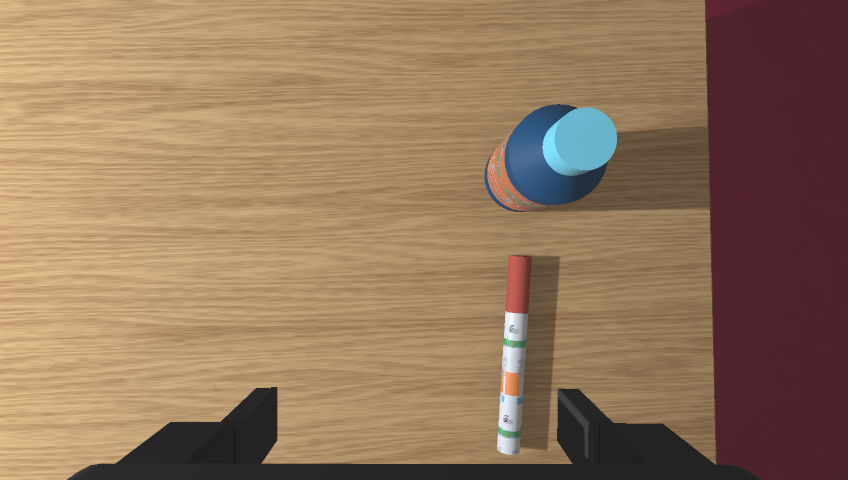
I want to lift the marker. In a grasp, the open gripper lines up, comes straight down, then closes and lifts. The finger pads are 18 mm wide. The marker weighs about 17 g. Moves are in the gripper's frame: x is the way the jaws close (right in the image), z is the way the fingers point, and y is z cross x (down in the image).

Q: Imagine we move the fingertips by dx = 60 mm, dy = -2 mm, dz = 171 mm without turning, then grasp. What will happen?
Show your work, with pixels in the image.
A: Open fingertips: [436, 315] and [567, 315]
Their height above the table: 8 mm
Way in: clear.
The fingers overlap it by 8 mm from their tips.
Width at the pads: 16 mm
Once gripped, the pads press on it head-on.
Weight: about 17 g
Center of mass: [514, 352], 27 mm horizontally from the middle of where it's gripped
The pads can hold that.
Answer: It's held firmly, and lifts cleanly.

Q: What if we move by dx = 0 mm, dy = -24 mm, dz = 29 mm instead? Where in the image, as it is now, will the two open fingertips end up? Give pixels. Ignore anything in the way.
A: [301, 325] and [535, 326]

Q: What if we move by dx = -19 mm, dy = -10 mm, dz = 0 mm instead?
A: [221, 383] and [501, 385]
